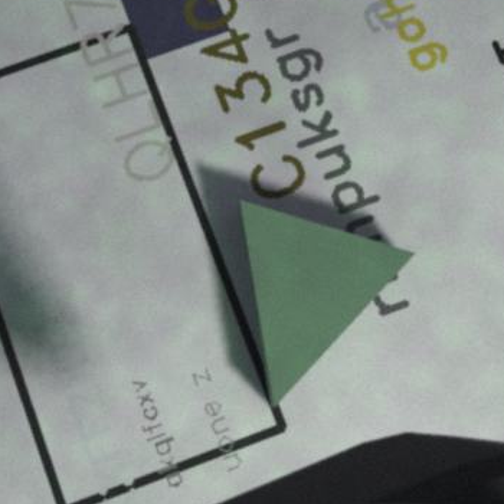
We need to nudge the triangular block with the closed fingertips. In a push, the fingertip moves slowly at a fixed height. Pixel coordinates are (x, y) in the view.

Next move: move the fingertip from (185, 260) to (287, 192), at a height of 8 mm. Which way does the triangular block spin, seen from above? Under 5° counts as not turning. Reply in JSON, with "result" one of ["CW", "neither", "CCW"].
{"result": "CW"}
